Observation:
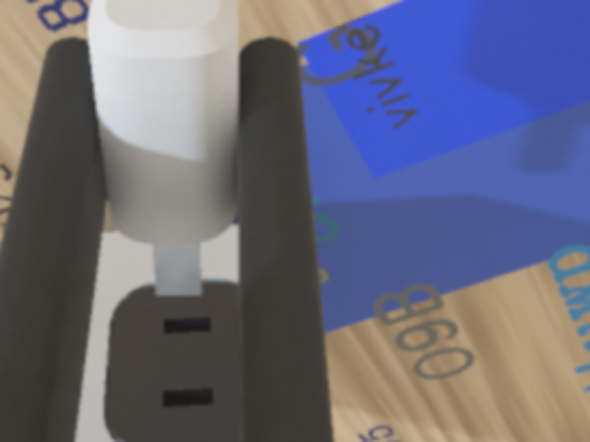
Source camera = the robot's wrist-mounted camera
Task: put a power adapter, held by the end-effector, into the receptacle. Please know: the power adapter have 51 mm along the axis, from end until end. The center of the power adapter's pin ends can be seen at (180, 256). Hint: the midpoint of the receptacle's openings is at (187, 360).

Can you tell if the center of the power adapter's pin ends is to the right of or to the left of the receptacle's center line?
right
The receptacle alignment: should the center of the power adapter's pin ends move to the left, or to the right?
left
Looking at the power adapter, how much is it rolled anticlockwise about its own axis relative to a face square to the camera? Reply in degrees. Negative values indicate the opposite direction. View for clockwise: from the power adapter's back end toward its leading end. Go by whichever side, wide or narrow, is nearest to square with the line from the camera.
-4
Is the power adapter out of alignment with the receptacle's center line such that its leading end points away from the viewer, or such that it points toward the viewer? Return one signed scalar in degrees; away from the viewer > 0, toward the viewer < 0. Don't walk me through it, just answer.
2
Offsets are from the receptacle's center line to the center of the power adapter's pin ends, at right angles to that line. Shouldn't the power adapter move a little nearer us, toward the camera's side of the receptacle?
Yes
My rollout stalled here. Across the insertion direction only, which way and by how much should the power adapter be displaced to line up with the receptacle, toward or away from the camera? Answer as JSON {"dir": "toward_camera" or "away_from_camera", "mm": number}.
{"dir": "toward_camera", "mm": 5.7}
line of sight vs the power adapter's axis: 39°
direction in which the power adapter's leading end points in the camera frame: [0.00, 0.78, 0.63]
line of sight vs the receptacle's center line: 35°
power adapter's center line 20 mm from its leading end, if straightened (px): (169, 157)
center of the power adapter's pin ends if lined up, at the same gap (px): (179, 288)
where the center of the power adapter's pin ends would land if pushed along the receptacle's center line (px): (188, 328)
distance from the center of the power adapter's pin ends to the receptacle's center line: 5.7 mm
